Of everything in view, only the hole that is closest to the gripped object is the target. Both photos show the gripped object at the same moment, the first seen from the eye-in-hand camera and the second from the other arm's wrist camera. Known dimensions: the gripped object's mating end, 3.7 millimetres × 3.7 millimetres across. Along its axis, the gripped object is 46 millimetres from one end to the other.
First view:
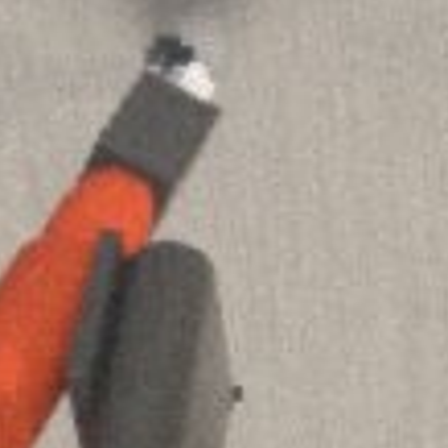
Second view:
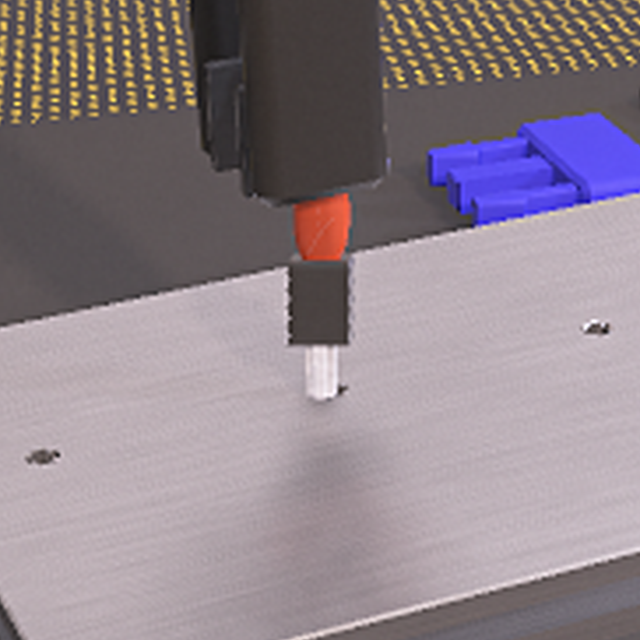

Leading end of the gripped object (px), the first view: (193, 81)
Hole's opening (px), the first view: (169, 56)
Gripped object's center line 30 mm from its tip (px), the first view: (62, 287)
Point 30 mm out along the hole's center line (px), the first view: (109, 306)
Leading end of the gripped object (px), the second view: (321, 395)
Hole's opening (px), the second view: (331, 390)
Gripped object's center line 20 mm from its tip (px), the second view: (321, 244)
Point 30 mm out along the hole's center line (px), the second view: (317, 176)
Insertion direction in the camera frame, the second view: [0.07, 0.90, 0.43]
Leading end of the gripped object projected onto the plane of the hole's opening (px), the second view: (321, 398)
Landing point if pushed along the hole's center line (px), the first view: (194, 77)

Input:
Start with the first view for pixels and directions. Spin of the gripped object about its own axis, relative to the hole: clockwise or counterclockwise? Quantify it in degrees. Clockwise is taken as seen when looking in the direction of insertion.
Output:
Hard to tell from this view: probably between 46° clockwise and 18° clockwise. I'd look again from closer, or from another side.

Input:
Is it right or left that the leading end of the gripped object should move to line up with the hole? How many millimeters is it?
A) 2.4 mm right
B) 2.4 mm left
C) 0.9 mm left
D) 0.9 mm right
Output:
B

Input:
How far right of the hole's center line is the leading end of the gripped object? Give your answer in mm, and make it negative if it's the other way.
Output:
2.4

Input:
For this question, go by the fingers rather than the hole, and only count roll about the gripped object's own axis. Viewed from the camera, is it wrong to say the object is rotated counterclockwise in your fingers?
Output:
Yes

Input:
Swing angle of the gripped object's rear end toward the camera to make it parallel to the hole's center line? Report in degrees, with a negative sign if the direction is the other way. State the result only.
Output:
-4

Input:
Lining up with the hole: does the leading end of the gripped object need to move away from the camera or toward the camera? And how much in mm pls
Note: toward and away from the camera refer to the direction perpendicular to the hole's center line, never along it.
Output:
Toward, 1.5 mm

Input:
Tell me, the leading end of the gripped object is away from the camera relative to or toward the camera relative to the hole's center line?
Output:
Away
